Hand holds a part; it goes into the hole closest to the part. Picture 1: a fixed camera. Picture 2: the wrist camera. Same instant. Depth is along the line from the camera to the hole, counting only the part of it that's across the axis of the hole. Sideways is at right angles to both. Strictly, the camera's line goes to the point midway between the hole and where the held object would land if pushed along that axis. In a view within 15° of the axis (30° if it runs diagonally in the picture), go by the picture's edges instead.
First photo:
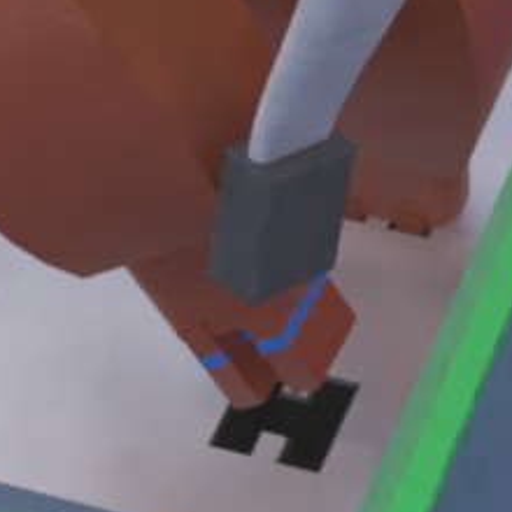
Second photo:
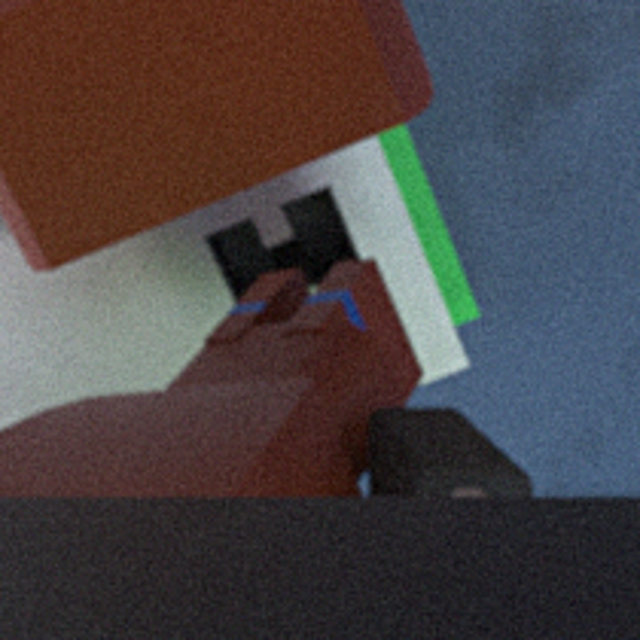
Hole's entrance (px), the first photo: [284, 414]
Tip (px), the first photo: [298, 365]
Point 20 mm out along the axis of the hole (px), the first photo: [274, 327]
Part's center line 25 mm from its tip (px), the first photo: [200, 232]
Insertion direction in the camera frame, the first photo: [-0.02, 0.68, 0.73]
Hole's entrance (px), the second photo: [291, 267]
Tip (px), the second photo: [344, 320]
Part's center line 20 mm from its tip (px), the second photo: [269, 418]
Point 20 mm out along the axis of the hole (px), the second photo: [318, 345]
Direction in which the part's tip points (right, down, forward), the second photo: [0.54, -0.38, 0.75]
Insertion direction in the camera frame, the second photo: [-0.02, -0.31, 0.95]
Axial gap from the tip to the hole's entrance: 14.5 mm
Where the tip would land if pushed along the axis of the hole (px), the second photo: [321, 265]
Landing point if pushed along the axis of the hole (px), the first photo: [305, 427]
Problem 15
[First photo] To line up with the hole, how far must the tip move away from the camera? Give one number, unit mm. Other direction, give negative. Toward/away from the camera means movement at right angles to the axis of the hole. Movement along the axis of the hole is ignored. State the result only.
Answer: 2.9
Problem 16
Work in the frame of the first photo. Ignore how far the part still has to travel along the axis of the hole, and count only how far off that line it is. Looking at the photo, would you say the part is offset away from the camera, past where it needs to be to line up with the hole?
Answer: No
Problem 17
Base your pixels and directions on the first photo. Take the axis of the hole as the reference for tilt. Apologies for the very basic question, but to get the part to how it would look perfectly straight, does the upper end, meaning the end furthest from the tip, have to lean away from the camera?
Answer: No
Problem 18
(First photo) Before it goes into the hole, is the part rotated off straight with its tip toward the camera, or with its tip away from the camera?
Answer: It's rotated with its tip toward the camera.
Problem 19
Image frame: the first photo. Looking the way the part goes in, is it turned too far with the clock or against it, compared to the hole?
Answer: Against it
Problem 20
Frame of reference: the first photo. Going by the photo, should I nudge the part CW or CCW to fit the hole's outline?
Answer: Nudge it 2° CW.
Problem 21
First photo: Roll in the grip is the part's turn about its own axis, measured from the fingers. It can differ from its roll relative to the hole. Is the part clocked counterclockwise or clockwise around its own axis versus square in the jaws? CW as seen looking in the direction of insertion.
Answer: Counterclockwise
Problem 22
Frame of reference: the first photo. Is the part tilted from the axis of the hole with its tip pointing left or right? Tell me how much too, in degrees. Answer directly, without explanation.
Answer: 27 degrees right
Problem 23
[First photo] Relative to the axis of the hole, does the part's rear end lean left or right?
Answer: Left
